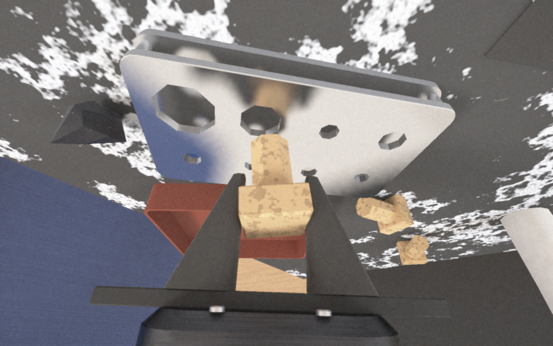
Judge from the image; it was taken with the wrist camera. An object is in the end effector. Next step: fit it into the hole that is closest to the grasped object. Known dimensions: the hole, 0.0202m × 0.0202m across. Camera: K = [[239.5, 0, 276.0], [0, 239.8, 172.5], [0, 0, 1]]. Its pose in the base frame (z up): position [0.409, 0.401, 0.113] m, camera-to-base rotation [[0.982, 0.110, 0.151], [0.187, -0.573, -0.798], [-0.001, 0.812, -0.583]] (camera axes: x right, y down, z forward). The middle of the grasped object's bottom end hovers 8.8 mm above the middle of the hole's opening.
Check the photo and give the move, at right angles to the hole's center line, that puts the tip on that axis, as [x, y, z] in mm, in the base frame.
[-5.9, 7.3, 0.0]

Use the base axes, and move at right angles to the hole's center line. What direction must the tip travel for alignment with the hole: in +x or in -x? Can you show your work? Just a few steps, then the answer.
Move right ≈ -5.0 mm, along [0.99, 0.12, 0.00]
Move away from the camera ≈ -7.9 mm, along [0.12, -0.99, 0.00]
x: -5.0 × 0.99 + -7.9 × 0.12 = -5.9 mm
Answer: -x

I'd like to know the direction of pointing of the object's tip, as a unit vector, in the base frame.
[-0.09, 0.05, -0.99]

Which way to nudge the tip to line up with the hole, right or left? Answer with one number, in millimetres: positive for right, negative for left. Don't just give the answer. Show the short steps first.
Tip at (269, 146), hole at (260, 122)
Gap along the axis ≈ 8.8 mm
Pushed straight in, it lands at (269, 133)
Its miss has a component of 9.5 px right
Scale that way ≈ 1.91 px/mm
Offset = 9.5 / 1.91 = 5.0 mm
Answer: -5.0

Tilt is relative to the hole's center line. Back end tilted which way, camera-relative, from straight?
Away from the camera.

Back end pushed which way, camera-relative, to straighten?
Toward the camera.

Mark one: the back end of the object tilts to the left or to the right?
right

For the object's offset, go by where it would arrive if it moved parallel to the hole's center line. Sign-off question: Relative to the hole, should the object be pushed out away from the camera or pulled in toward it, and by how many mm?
In toward the camera, 7.9 mm

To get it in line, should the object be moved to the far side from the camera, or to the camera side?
To the camera side, 7.9 mm.

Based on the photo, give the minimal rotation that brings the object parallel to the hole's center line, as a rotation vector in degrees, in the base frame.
[-3, -5, 0]
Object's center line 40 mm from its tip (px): (275, 220)
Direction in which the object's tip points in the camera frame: [-0.08, -0.85, 0.53]
